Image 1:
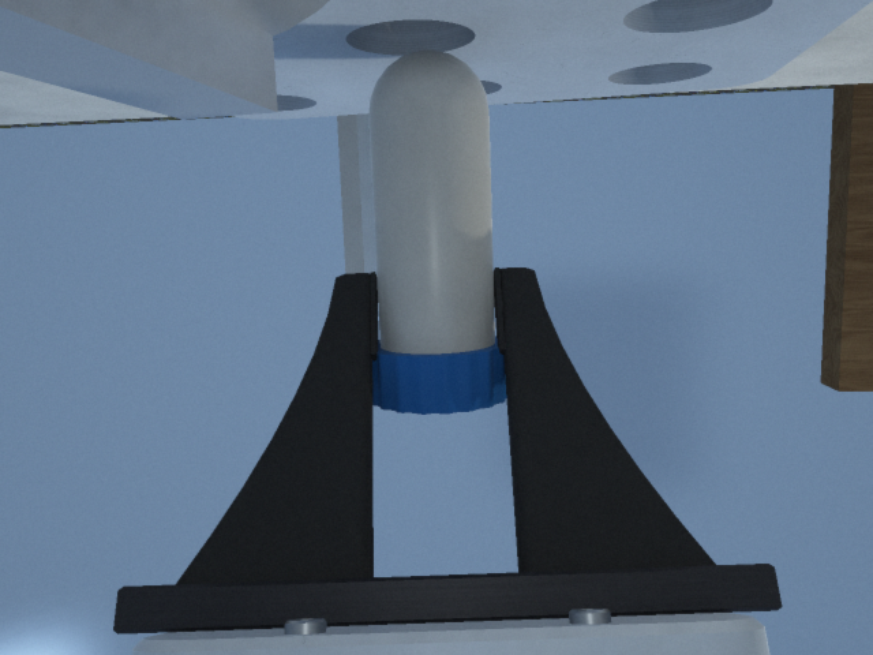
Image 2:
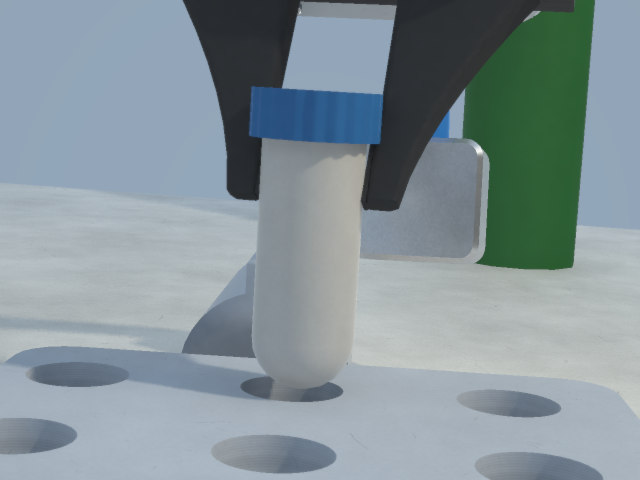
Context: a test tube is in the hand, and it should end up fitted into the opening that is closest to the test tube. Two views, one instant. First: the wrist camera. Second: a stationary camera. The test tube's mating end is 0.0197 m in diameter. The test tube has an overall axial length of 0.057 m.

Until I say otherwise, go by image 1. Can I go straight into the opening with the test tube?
Not yet. Shift the test tube 2 mm left and 3 mm to the near side. Then slide it straight in.
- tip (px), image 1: [426, 52]
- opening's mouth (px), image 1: [410, 39]
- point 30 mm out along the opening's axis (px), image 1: [418, 232]
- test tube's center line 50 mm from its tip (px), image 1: [438, 356]
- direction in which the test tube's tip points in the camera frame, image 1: [-0.04, -0.99, -0.14]
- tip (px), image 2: [299, 386]
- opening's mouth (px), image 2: [291, 388]
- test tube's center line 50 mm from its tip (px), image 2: [315, 126]
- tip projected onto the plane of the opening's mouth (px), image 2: [299, 393]
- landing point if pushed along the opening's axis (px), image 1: [426, 43]
